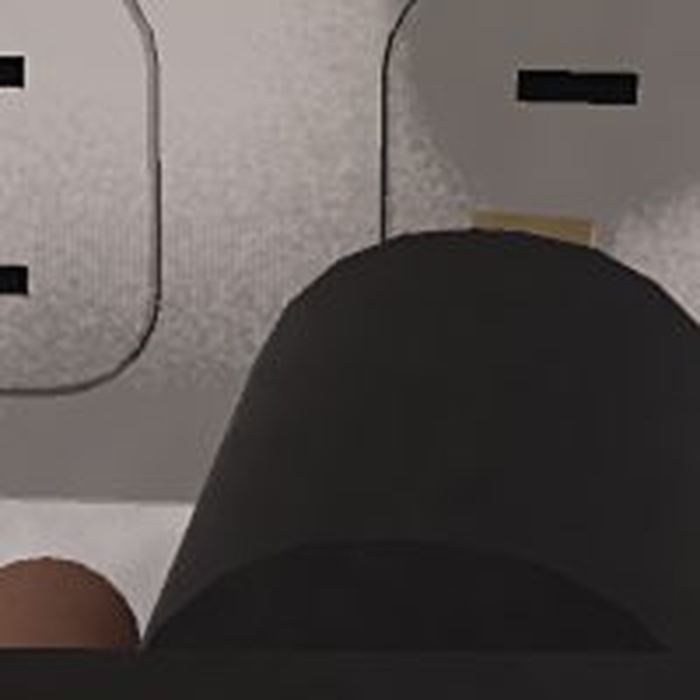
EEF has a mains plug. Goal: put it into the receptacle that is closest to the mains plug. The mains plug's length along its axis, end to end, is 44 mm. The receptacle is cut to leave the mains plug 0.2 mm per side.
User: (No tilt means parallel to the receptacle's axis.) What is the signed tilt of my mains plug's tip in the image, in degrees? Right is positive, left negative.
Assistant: 5°
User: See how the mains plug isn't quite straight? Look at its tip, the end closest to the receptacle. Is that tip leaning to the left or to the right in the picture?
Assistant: Right
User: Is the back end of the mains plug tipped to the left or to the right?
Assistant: left
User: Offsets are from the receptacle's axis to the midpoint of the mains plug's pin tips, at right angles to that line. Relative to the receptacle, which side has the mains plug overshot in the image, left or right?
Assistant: Left
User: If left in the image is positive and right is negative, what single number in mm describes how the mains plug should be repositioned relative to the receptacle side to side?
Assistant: -2.4 mm
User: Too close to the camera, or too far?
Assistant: Too far.
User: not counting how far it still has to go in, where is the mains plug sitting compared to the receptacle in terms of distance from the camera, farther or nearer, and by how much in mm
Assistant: farther, 4.8 mm
